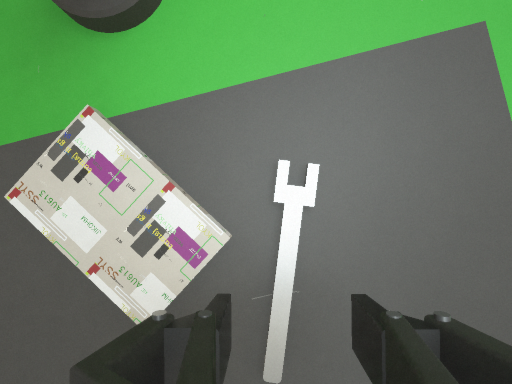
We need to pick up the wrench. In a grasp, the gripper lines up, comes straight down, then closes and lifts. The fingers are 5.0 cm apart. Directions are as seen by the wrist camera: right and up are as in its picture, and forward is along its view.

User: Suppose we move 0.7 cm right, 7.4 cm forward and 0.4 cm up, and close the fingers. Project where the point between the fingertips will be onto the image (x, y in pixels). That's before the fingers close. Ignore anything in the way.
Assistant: (287, 264)

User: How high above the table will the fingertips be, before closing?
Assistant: 1.4 cm

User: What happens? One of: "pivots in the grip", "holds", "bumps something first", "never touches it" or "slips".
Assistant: never touches it

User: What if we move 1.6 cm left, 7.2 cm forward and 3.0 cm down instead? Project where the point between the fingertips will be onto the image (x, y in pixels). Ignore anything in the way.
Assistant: (254, 316)
